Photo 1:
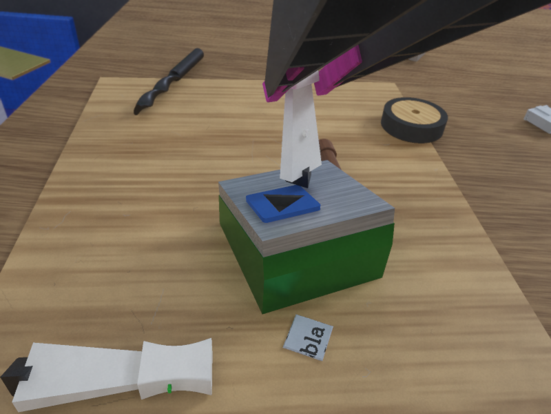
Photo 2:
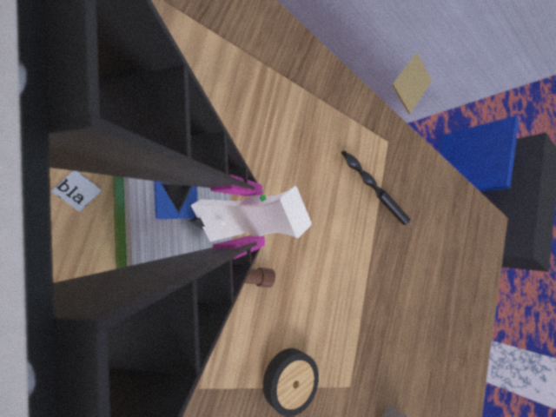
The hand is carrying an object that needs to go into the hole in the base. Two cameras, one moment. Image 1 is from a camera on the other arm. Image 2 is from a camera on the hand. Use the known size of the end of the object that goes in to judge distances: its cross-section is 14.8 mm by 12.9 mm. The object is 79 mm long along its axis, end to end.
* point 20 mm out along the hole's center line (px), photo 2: (195, 190)
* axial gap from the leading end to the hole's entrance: 0.3 mm
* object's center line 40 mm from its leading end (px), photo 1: (299, 106)
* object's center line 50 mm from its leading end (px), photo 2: (252, 216)
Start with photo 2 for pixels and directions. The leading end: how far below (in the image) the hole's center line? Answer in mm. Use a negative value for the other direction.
+18.2
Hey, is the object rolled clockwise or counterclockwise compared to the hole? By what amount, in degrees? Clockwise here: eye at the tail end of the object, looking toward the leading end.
counterclockwise, 28°
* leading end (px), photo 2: (200, 221)
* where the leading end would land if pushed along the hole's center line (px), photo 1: (301, 182)
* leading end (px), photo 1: (301, 182)
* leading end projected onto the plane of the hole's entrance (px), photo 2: (200, 221)
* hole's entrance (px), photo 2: (178, 193)
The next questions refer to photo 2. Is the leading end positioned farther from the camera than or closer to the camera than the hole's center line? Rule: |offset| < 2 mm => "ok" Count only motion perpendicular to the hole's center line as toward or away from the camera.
farther
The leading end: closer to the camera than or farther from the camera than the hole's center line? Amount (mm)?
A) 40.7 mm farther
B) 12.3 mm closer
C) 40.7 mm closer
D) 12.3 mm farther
D
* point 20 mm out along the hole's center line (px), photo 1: (281, 161)
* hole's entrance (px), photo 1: (282, 200)
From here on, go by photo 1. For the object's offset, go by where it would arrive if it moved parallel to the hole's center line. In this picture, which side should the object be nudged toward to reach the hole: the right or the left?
It should be nudged toward the left.
